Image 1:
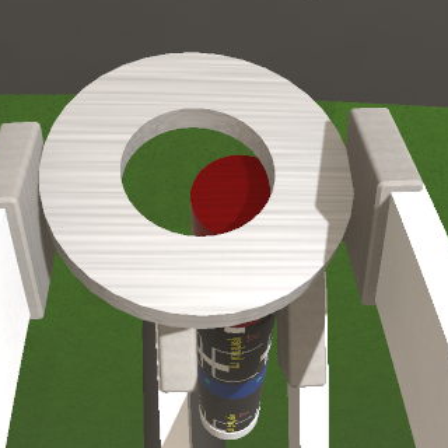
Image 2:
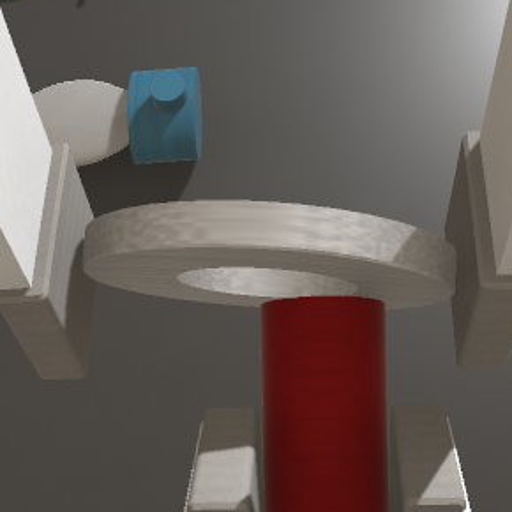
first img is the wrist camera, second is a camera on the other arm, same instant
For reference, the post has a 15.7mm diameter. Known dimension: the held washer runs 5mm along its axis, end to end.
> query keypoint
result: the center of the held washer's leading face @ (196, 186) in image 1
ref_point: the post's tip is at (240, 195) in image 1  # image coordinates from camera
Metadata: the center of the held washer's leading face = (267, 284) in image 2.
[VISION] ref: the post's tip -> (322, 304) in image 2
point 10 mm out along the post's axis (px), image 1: (242, 158)
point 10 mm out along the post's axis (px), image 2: (321, 227)
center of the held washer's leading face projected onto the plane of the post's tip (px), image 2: (268, 306)
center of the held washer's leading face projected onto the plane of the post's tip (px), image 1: (196, 196)

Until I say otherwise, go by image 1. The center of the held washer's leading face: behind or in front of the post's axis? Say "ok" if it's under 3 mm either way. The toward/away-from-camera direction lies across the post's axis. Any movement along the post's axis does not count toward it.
ok
